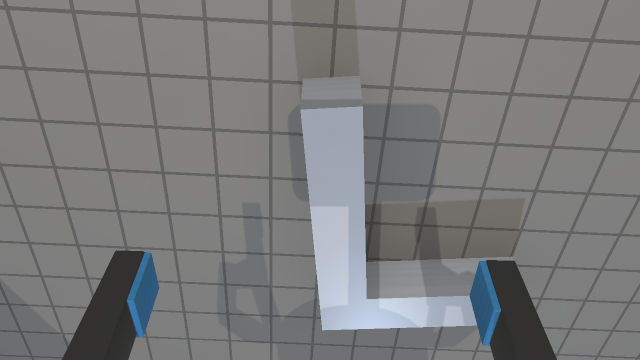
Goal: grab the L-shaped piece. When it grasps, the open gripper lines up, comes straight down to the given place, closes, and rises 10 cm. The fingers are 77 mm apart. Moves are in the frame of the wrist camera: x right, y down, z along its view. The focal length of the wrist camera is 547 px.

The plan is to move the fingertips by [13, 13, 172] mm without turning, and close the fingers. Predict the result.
It's held firmly, and lifts cleanly.

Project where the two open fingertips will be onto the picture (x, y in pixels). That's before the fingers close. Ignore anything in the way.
[272, 243] and [410, 246]
